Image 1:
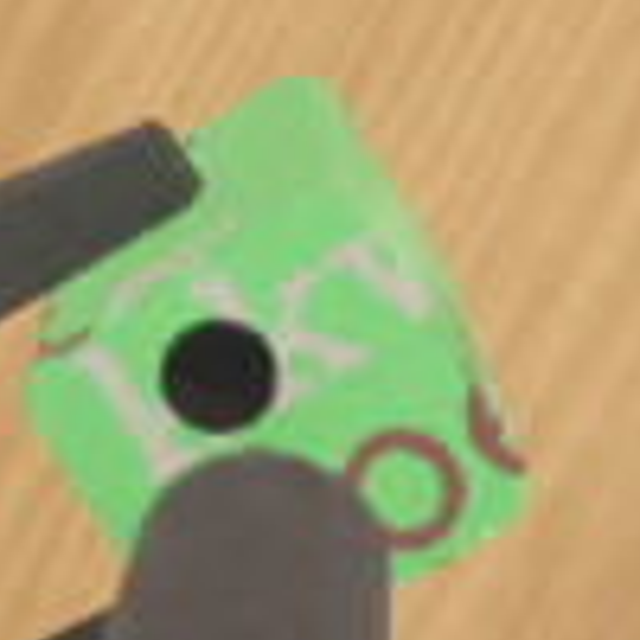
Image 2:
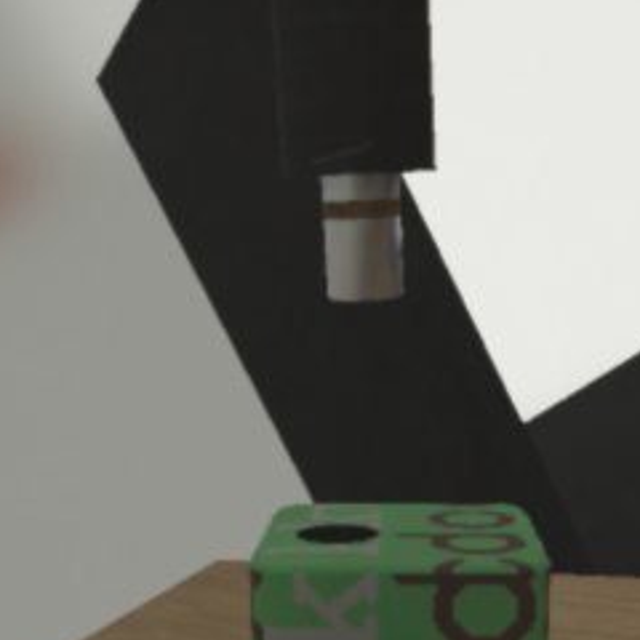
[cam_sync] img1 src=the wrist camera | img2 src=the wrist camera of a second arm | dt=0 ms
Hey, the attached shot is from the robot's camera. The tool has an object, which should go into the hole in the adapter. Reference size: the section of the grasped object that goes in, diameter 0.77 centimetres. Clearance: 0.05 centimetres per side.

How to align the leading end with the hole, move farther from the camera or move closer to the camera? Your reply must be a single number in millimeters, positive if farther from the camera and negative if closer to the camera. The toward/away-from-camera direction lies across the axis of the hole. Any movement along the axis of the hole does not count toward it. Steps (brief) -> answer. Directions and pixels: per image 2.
Image 2: leading end at (366, 296), hole at (337, 533)
Image 1: leading end at (272, 507), hole at (219, 376)
Let g be the gap along the axis, d the offset away from image 2's camera, and s the offset to the right in image 2
s ≈ 3.1 mm
In image 2 it looks 24.2 mm out along the axis: 0.97 g + 0.24 d = 24.2
In image 1 it looks 3.2 mm across the axis (right is positive): 0.84 d + 0.55 s = 3.2
Solving: g = 24.5 mm, d = 1.8 mm
Answer: -1.8
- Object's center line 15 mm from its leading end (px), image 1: (257, 591)
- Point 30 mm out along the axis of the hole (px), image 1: (222, 512)
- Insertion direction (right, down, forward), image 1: [0.00, -0.19, 0.98]
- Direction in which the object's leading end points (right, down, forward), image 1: [0.09, -0.19, 0.98]
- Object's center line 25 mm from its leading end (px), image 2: (353, 43)
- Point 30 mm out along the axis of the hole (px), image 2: (335, 242)
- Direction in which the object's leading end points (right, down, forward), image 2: [0.05, 0.98, 0.20]
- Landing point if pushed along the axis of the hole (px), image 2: (367, 529)
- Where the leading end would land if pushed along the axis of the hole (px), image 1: (263, 397)
